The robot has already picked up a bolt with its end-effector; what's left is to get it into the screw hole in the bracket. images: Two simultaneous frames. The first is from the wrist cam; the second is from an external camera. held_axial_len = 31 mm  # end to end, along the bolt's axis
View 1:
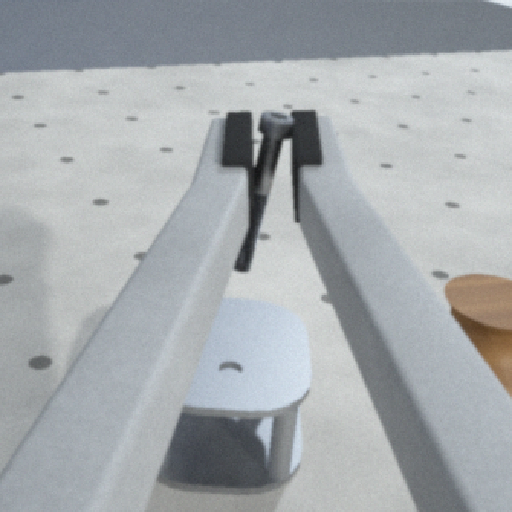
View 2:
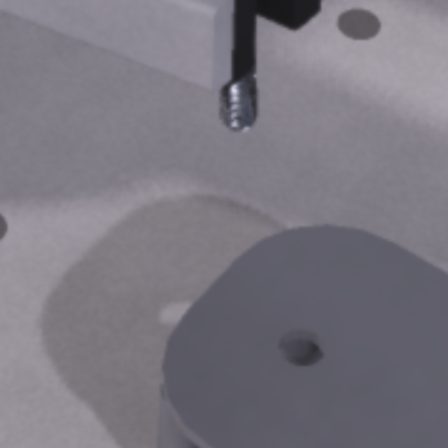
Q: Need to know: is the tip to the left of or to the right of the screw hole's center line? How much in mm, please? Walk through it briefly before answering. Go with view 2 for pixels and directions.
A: Tip at (238, 117), screw hole at (302, 347)
Gap along the axis ≈ 30.7 mm
Pushed straight in, it lands at (222, 298)
Its miss has a component of 85.0 px left
Scale that way ≈ 8.78 px/mm
Offset = 85.0 / 8.78 = 9.7 mm
Final answer: 9.7 mm left
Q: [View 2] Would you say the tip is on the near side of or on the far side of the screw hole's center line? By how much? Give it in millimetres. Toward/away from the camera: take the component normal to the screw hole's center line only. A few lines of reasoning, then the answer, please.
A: View 2: tip at (238, 117), screw hole at (302, 347)
View 1: tip at (240, 267), screw hole at (230, 368)
Let g be the gap along the axis, d the offset away from view 2's camera, and s the offset to the right in view 2
s ≈ -9.7 mm
In view 2 it looks 23.1 mm out along the axis: 0.61 g + 0.79 d + 0.02 s = 23.1
In view 1 it looks 18.4 mm out along the axis: 0.81 g - 0.3 d + 0.5 s = 18.4
Solving: g = 30.8 mm, d = 5.7 mm
Final answer: 5.7 mm to the far side
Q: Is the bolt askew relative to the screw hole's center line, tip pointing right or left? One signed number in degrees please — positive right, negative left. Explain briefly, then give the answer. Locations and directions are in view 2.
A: Tip at (238, 117)
10 mm back along its center line: (237, 59)
If it were straight, that would be at (244, 51)
The difference has a component of 6.2 px left
At about 9.8 px/mm, that's 6.2 / 9.8 = 0.6 mm
Its back end leans asin(0.6 / 10) = 3° that way, so its tip points right
Final answer: 3
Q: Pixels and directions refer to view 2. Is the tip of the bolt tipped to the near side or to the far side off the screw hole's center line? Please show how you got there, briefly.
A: If it were straight, the bolt would be seen about 43° from end-on
It's seen about 36° from end-on
Its back end leans 43 - 36 = 7° to the near side, so its tip points to the far side
Final answer: far side
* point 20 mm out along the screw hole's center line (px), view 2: (317, 234)
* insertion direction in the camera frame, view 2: [-0.05, 0.60, 0.80]
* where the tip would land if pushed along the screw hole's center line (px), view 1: (227, 402)
